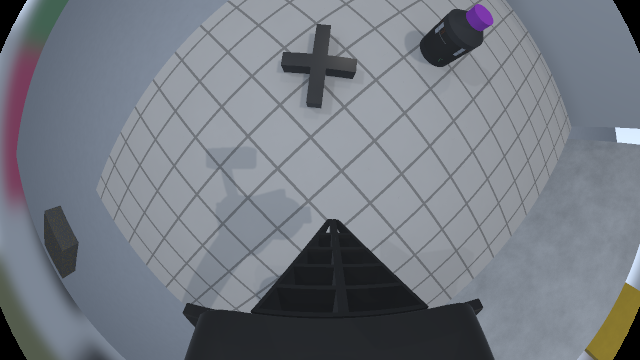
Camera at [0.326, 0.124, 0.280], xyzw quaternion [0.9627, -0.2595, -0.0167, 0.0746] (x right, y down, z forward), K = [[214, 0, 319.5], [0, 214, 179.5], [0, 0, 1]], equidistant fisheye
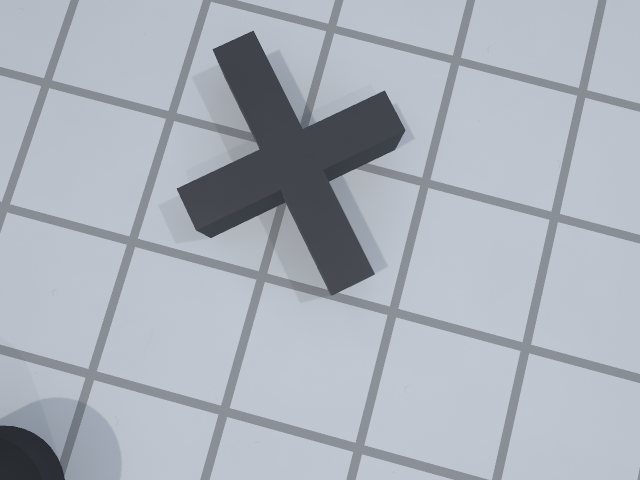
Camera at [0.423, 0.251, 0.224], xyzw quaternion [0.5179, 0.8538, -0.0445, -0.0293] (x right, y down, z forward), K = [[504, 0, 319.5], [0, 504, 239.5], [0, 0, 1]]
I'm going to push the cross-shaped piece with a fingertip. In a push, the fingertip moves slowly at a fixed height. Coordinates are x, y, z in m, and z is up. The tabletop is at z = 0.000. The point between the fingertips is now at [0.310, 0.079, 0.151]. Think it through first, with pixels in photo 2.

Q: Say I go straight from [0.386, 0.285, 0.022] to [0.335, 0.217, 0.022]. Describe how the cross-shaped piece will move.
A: Center of mass: [293, 167]
Path: [437, 251] to [343, 69]
Looking along the push, its line passes 0.037 m right of the center of mass.
Pushing on the right turns it counterclockwise.
Answer: It slides, and turns counterclockwise by about 40° (seen from above).
